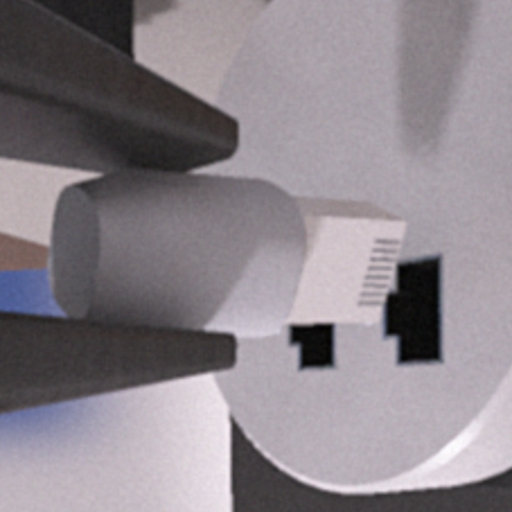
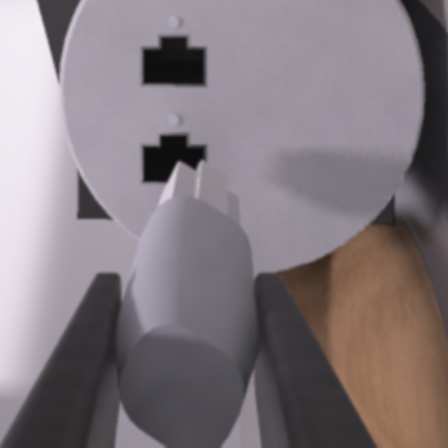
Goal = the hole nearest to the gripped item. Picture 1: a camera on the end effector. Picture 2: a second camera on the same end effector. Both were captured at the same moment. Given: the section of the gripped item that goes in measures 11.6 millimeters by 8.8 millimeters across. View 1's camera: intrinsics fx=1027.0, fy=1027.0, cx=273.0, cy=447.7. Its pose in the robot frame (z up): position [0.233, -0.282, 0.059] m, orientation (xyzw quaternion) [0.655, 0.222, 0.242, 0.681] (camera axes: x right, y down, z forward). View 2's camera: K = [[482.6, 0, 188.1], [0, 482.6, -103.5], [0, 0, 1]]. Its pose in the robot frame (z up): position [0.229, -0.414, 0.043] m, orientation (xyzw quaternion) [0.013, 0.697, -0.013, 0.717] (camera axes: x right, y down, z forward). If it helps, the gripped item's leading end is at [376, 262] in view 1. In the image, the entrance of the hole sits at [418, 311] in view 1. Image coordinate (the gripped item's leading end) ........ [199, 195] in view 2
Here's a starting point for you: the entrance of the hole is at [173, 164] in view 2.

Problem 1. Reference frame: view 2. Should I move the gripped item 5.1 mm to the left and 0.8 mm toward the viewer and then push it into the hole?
No. Tilt the gripped item's tail end 2.7° to the right and 3.0° away from the viewer, pivoting on its tip. Roll it 27.8° anticlockwise, as seen from its tail end. Then make that move, and guide it straight in.
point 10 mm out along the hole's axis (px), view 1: [356, 307]
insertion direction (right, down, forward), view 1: [0.78, -0.04, 0.62]
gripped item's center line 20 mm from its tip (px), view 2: [192, 275]
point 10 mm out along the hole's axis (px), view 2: [169, 195]
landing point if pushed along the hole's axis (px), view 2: [200, 171]
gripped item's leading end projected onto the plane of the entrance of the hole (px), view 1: [425, 267]
